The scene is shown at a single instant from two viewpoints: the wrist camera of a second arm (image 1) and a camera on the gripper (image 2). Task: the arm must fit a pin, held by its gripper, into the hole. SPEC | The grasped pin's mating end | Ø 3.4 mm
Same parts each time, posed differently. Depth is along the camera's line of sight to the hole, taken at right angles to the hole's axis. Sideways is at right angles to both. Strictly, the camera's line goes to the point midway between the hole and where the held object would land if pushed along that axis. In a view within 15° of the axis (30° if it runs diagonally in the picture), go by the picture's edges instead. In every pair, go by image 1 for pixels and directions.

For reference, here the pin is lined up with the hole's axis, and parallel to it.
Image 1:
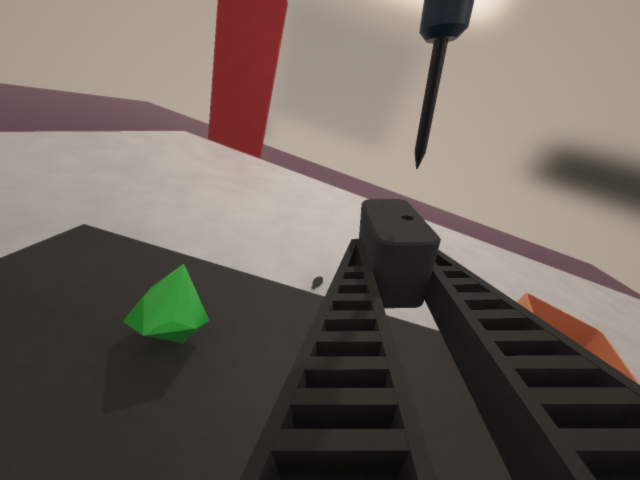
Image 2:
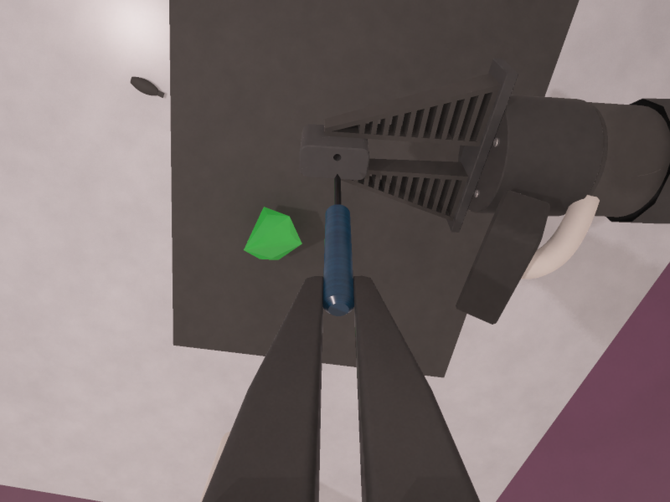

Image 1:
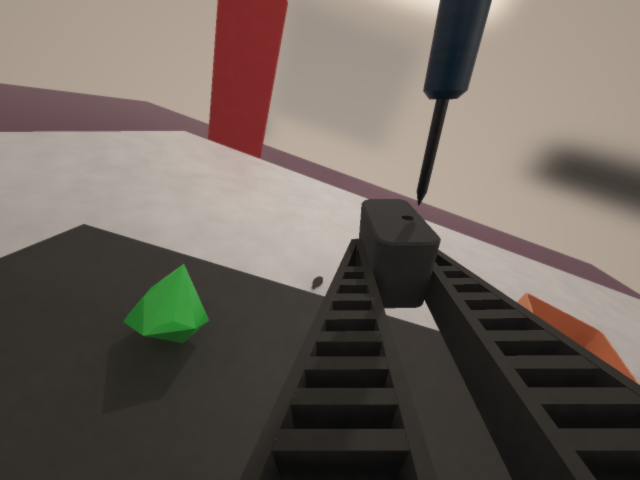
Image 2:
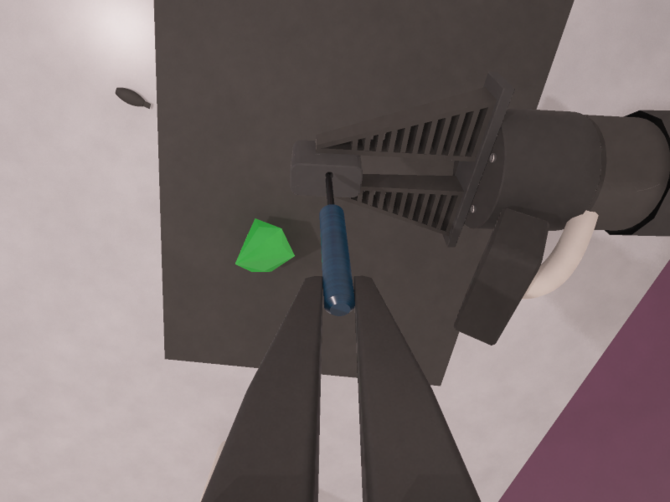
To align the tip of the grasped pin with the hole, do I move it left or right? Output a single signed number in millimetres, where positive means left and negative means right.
2.8

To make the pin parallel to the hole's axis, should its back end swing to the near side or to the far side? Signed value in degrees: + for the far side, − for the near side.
2

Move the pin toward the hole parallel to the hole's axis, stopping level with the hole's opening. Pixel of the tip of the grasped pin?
(416, 216)

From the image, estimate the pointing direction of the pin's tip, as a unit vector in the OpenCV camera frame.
[0.01, 0.85, 0.53]

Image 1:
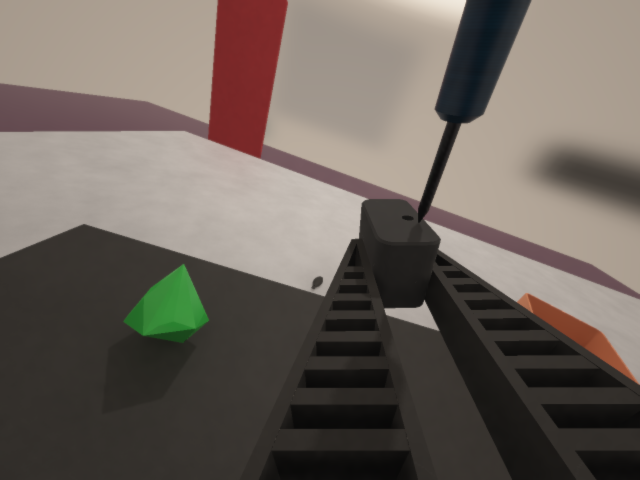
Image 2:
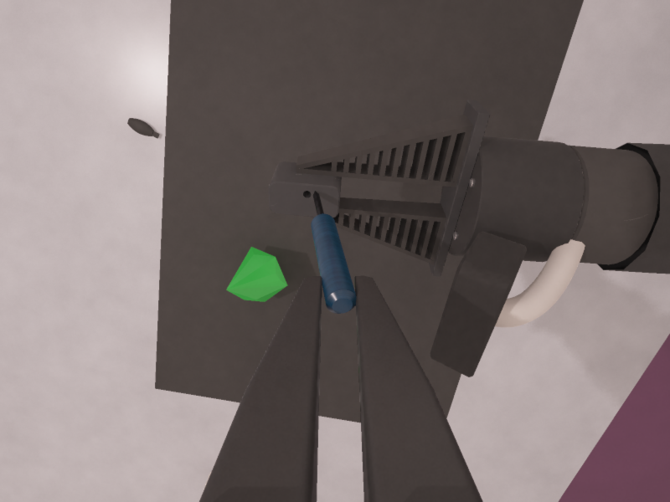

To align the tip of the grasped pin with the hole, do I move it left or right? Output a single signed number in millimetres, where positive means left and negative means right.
3.9

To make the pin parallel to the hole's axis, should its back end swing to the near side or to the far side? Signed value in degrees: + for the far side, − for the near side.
9

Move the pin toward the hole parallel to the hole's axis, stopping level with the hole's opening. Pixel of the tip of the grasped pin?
(418, 222)

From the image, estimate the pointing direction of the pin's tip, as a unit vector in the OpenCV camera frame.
[-0.01, 0.76, 0.65]

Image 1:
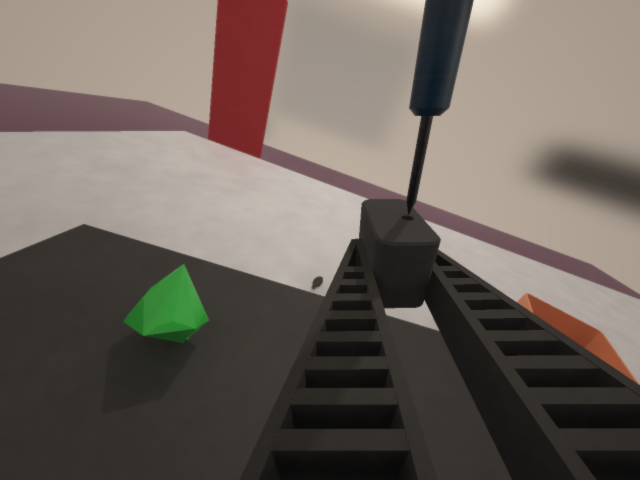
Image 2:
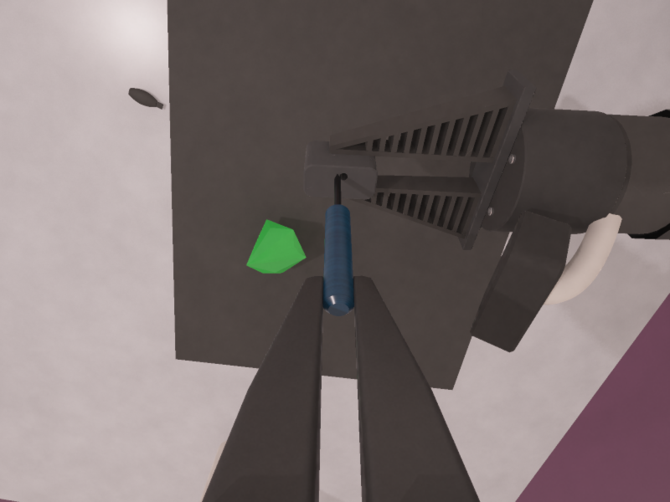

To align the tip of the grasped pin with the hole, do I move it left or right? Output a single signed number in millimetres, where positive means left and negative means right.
0.1

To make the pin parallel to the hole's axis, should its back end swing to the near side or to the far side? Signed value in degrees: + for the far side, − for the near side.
0

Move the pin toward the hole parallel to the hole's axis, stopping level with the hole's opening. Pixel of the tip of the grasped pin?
(408, 214)

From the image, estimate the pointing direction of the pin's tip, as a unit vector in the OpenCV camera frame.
[0.01, 0.87, 0.50]
